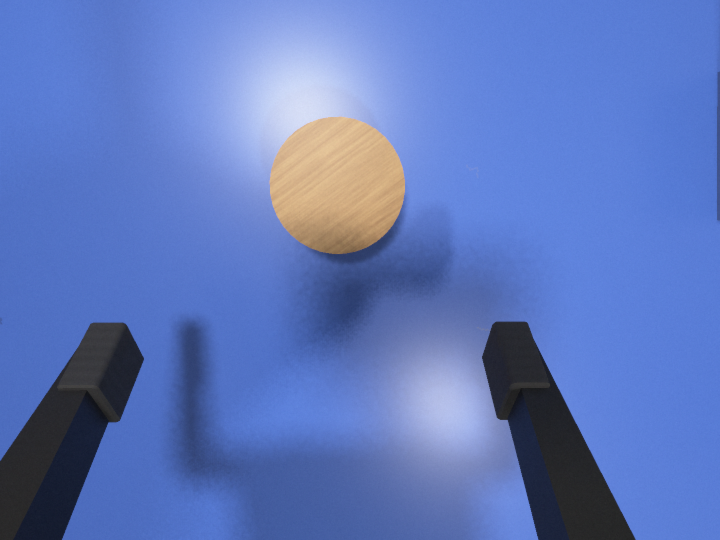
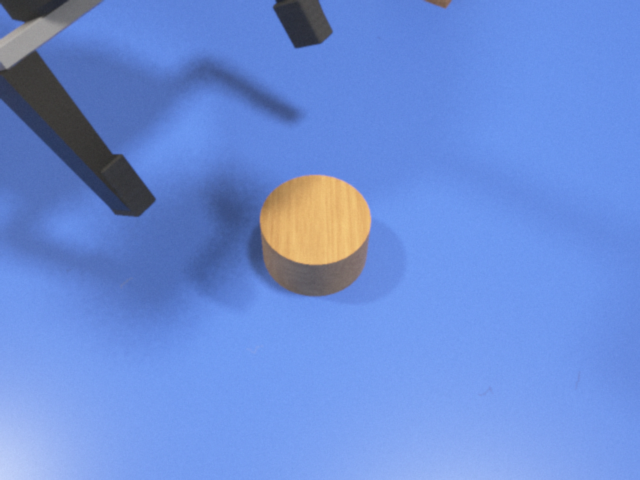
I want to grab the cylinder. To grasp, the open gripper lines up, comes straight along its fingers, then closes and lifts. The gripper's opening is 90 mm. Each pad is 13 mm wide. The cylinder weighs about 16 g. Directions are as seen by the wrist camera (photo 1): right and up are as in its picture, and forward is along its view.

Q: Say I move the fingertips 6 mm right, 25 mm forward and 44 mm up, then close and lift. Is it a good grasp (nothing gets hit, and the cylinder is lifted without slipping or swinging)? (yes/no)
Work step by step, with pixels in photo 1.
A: Open fingertips: (196, 187) and (485, 188)
Their height above the table: 13 mm
Way in: clear.
The fingers overlap it by 15 mm from their tips.
Width at the pads: 38 mm
Once gripped, the pads press on it head-on.
Weight: about 16 g
Center of mass: (338, 187)
The pads can hold that.
Answer: yes

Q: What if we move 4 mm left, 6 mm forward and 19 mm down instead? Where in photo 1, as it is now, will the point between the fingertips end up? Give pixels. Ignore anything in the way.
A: (299, 406)

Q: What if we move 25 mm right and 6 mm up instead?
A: (409, 319)

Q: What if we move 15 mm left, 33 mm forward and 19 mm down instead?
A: (278, 382)
